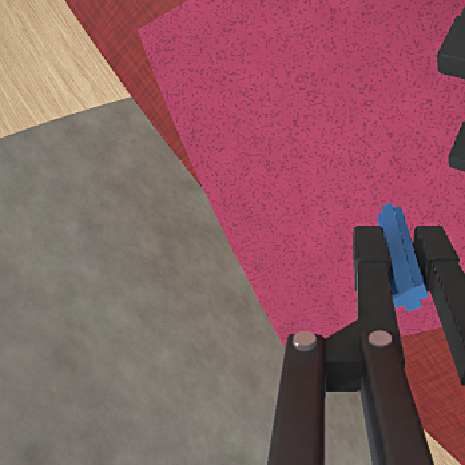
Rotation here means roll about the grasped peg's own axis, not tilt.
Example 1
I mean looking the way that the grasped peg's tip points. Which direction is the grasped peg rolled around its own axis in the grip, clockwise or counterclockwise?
Counterclockwise
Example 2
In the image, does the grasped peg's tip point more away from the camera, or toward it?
Away
